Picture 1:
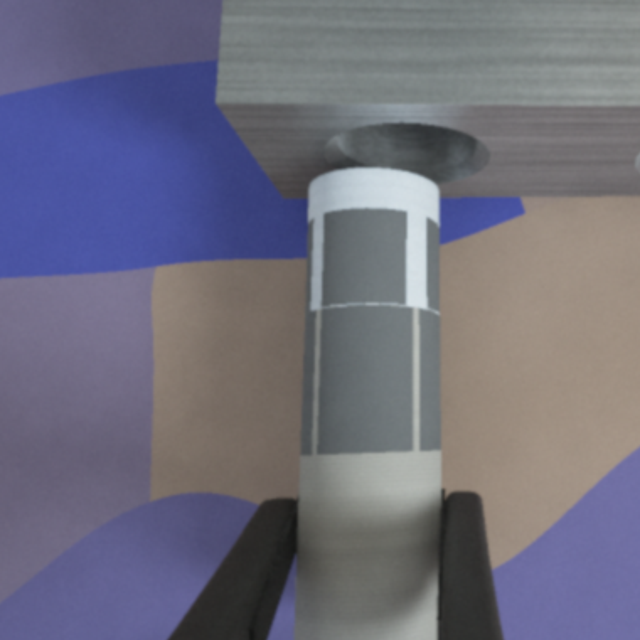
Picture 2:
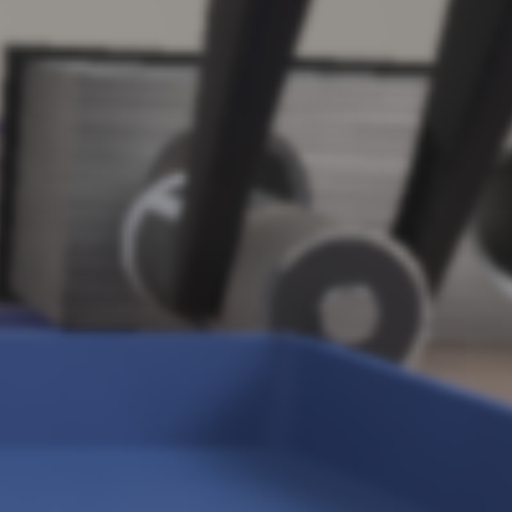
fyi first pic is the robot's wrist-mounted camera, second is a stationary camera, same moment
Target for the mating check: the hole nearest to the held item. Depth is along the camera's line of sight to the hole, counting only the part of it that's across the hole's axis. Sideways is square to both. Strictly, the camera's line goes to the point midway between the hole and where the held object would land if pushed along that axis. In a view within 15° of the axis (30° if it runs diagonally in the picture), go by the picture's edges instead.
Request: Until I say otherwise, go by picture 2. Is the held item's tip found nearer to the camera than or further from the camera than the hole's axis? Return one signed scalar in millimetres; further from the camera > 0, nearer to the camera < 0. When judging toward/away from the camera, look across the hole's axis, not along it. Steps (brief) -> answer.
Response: Picture 2: tip at (190, 243), hole at (226, 204)
Picture 1: tip at (375, 189), hole at (408, 157)
Let g be the gap along the axis, d the offset away from picture 2's camera, and s the offset downward in picture 2
s ≈ 7.5 mm
In picture 2 it looks -2.7 mm out along the axis: 0.29 g + 0.96 d - 0.03 s = -2.7
In picture 1 it looks 5.4 mm out along the axis: 0.93 g + 0.1 d + 0.36 s = 5.4
Solving: g = 3.3 mm, d = -3.6 mm
So: -3.6
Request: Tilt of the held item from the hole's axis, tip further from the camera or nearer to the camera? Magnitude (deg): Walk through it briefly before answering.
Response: Tip at (190, 243)
50 mm back along its center line: (294, 291)
If it were straight, that would be at (294, 290)
The difference has a component of 0.6 px further from the camera
At about 7.53 px/mm, that's 0.6 / 7.53 = 0.1 mm
Its tail end leans asin(0.1 / 50) = 0° that way
So: 0°
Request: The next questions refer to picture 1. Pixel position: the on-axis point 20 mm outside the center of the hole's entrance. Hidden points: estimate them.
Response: (408, 279)
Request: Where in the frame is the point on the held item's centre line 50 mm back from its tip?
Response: (371, 504)
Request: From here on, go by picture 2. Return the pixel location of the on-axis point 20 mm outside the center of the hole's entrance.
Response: (265, 219)
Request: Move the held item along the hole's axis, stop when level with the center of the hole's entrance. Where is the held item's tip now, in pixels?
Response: (185, 241)
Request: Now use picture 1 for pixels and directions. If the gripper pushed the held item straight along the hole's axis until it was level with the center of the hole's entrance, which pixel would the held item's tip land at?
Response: (375, 170)
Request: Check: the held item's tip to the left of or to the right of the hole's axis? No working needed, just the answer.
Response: Left
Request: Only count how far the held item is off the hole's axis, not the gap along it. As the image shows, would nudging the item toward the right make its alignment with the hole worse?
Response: No
